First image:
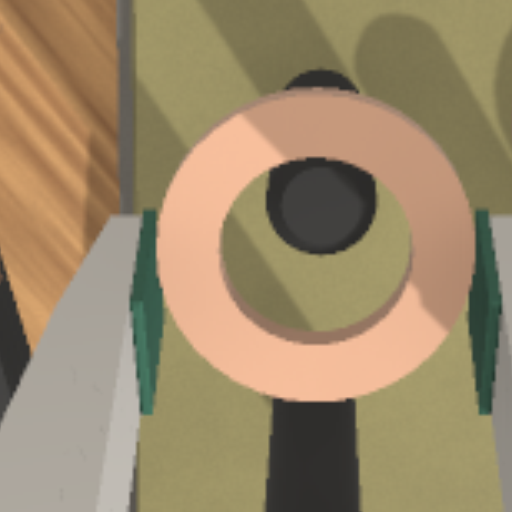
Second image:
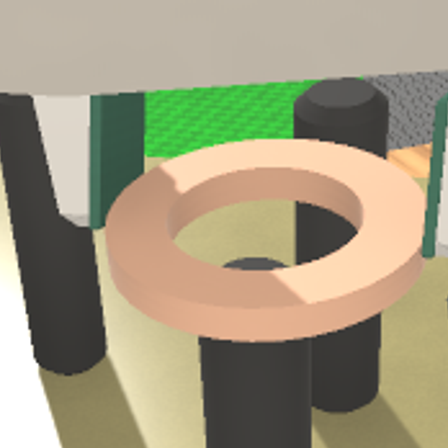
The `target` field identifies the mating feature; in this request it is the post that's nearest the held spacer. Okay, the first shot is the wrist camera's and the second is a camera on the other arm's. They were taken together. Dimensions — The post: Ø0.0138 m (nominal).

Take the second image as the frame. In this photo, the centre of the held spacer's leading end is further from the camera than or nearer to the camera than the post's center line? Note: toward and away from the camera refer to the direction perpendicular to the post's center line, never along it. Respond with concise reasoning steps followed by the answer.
The second image: leading end at [265, 249], post at [252, 279]
The first image: leading end at [315, 241], post at [321, 206]
Let g be the gap along the axis, d the offset away from the second image's camera, and s the offset to the right in the second image
s ≈ 1.6 mm
In the second image it looks 3.5 mm out along the axis: 0.83 g + 0.56 d = 3.5
In the first image it looks 4.2 mm out along the axis: 0.27 g + 0.93 d + 0.23 s = 4.2
Solving: g = 1.8 mm, d = 3.6 mm
=> Further

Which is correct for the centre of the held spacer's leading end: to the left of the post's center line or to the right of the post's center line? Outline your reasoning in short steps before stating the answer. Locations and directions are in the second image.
Leading end at [265, 249], post at [252, 279]
Gap along the axis ≈ 1.8 mm
Pushed straight on, it lands at [265, 262]
Its miss has a component of 13.7 px to the right
Scale that way ≈ 8.42 px/mm
Offset = 13.7 / 8.42 = 1.6 mm
=> Right
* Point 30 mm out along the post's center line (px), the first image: [321, 285]
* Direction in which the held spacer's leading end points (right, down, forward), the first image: [0.00, -0.26, 0.96]
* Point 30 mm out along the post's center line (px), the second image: [243, 41]
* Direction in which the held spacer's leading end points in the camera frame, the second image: [0.12, 0.77, 0.63]
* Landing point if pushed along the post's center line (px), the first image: [315, 236]

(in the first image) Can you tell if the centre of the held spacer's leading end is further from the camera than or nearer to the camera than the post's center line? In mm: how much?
3.9 mm further

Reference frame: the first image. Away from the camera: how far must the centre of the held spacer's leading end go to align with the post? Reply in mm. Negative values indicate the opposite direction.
-3.9
